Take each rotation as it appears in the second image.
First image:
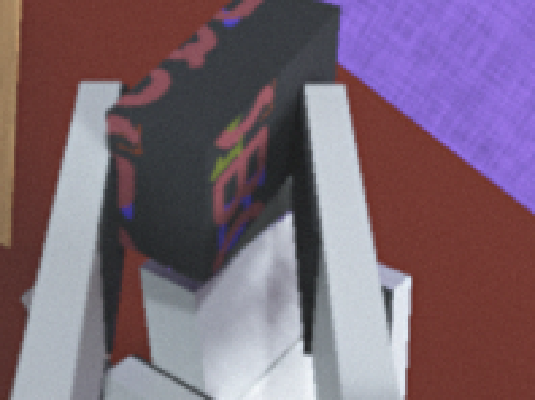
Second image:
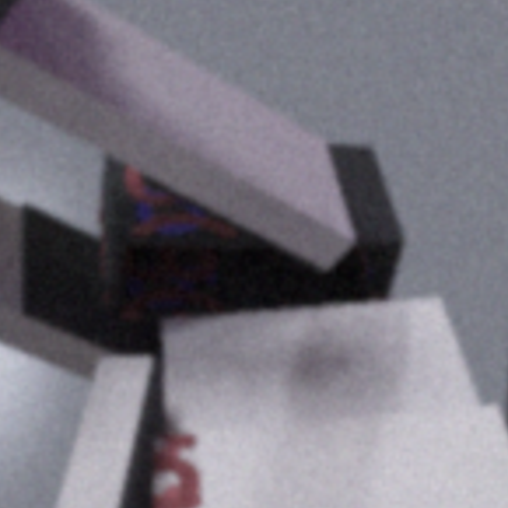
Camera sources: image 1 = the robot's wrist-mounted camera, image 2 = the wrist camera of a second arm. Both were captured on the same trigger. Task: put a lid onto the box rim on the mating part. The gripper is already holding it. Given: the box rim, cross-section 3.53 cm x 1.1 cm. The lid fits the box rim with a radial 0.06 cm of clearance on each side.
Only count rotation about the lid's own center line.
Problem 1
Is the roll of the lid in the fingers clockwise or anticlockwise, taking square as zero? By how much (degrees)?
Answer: 30.3 degrees anticlockwise
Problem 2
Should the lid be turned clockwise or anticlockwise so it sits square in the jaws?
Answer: clockwise
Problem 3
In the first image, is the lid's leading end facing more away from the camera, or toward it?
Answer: away
